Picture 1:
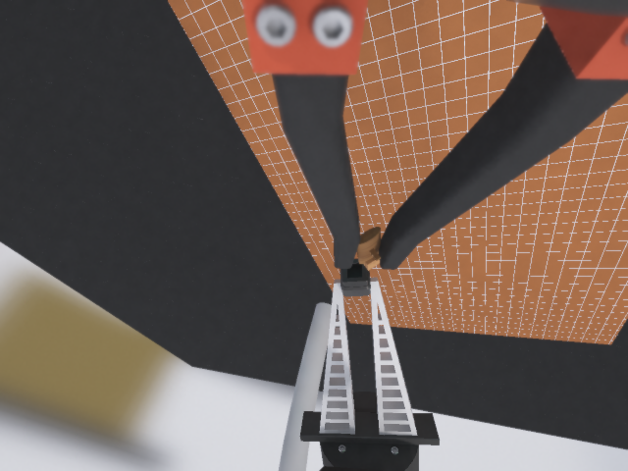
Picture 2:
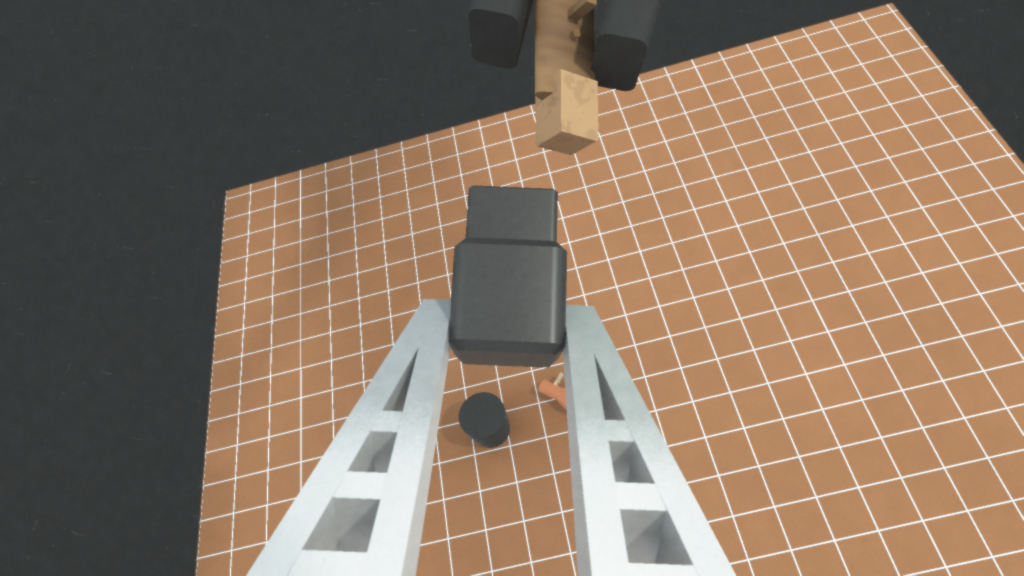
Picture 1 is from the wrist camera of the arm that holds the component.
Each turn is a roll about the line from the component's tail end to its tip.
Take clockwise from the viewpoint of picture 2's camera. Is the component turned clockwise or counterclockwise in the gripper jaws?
Clockwise

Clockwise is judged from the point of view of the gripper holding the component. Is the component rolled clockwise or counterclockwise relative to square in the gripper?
Counterclockwise
